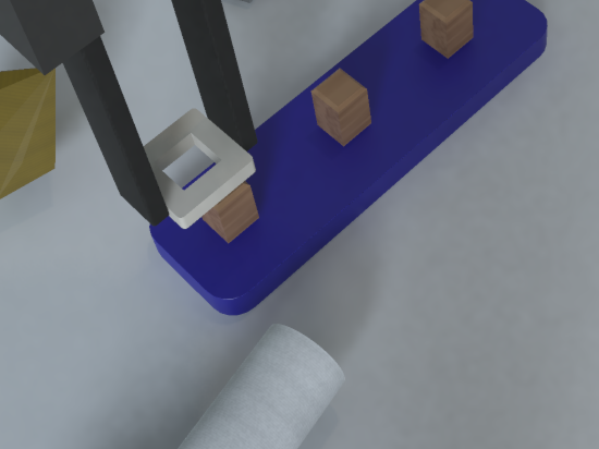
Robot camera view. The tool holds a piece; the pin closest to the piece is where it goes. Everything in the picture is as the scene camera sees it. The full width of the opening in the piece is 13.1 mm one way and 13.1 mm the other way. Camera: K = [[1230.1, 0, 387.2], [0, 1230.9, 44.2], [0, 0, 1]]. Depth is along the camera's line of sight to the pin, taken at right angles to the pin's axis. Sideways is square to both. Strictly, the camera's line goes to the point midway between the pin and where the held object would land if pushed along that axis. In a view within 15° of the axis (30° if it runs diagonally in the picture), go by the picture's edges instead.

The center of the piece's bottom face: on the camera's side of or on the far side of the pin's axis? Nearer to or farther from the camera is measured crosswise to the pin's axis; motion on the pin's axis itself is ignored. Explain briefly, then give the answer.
Lower end at [191, 173], pin at [220, 184]
Gap along the axis ≈ 13.3 mm
Pushed straight on, it lands at [200, 199]
Its miss has a component of 7.6 px towards the camera
Scale that way ≈ 2.94 px/mm
Offset = 7.6 / 2.94 = 2.6 mm
Answer: Camera's side

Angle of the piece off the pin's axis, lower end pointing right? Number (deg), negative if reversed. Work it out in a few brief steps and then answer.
Lower end at [191, 173]
10 mm back along its center line: [184, 152]
If it were straight, that would be at [184, 152]
The difference has a component of 0.0 px left
At about 3.82 px/mm, that's 0.0 / 3.82 = 0.0 mm
Its upper end leans asin(0.0 / 10) = 0° that way
Answer: 0

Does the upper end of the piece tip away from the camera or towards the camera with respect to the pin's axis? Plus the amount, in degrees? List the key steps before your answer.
If it were straight, the piece would be seen about 36° from end-on
It's seen about 36° from end-on
Its upper end leans 36 - 36 = 0°
Answer: 0 degrees

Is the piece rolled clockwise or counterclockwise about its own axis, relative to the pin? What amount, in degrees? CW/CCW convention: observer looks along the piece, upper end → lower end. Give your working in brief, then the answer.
Across its lower end, its midline runs from [154, 202] to [227, 144]
Matched to the pin, that would run from [154, 202] to [227, 144]
So it's rolled about 0°
Answer: 0 degrees
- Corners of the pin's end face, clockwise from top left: [196, 185], [222, 164], [244, 183], [217, 204]
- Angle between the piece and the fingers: 0 degrees
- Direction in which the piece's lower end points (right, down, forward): [0.07, 0.63, 0.77]
